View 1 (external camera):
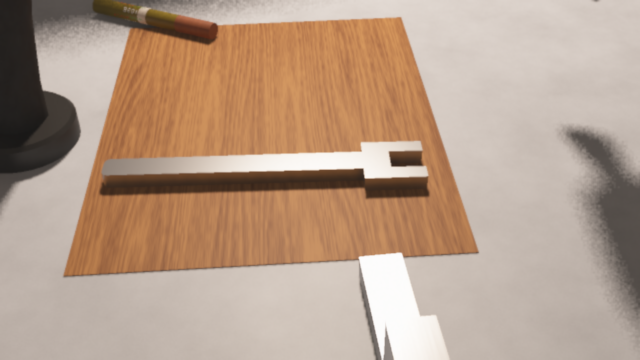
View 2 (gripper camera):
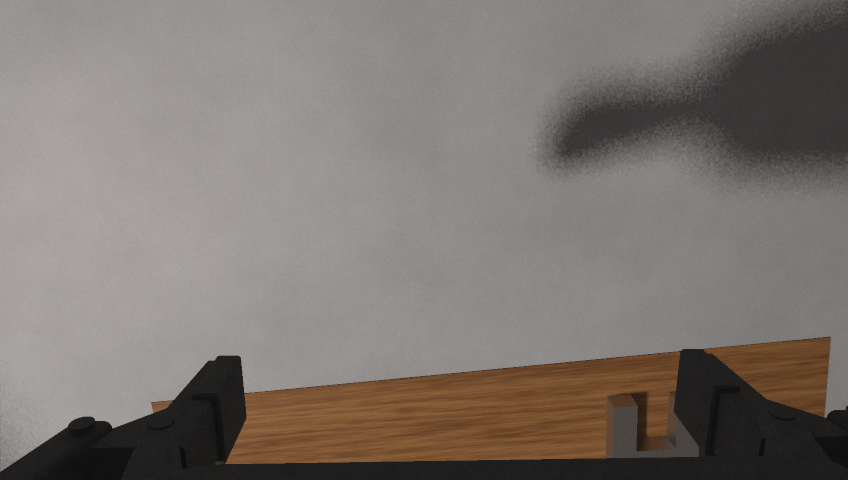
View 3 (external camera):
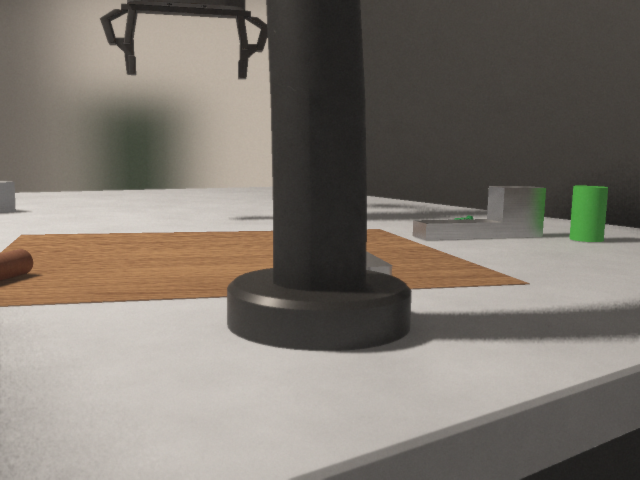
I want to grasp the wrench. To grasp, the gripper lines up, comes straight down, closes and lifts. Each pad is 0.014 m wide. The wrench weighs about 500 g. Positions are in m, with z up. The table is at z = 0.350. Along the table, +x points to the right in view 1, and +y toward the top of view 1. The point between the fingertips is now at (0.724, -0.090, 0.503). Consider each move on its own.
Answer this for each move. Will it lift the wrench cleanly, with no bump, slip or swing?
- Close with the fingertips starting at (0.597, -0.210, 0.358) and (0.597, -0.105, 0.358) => No.
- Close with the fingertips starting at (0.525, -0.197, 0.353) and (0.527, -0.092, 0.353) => No.
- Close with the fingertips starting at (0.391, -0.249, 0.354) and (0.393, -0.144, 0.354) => No.
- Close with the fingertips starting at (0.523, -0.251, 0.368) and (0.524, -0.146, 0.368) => No.
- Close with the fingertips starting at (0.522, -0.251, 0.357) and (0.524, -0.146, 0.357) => Yes.
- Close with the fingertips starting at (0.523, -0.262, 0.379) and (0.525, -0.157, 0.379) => No.
